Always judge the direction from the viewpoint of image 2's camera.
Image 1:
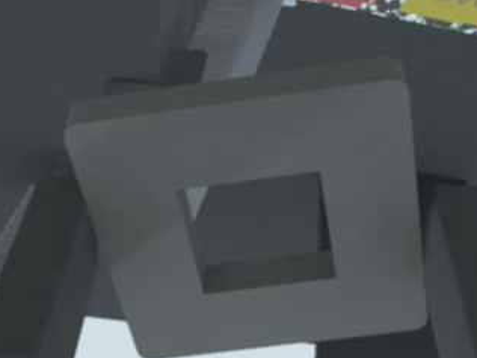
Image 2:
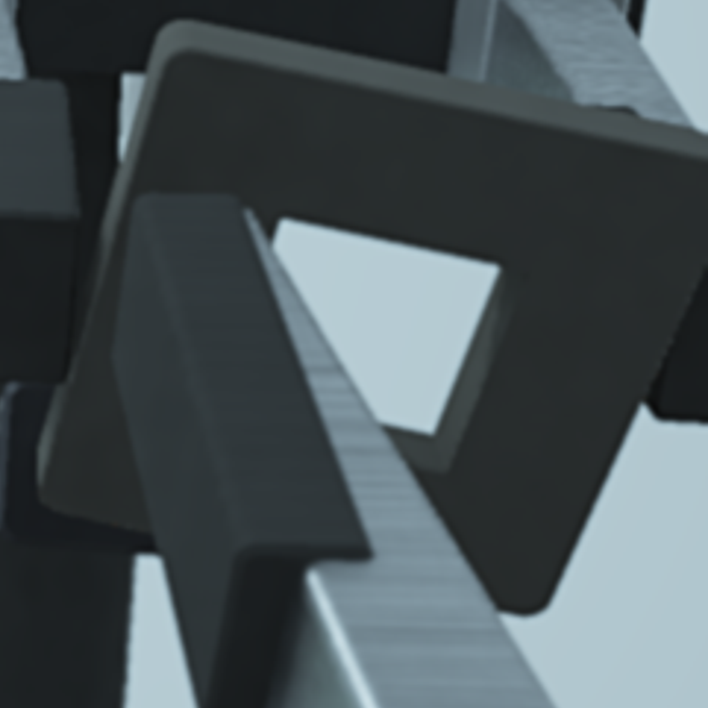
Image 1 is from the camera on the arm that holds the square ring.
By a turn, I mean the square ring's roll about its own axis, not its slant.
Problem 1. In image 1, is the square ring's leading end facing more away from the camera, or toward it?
Away

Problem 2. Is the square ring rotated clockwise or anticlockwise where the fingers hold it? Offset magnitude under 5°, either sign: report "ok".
Clockwise
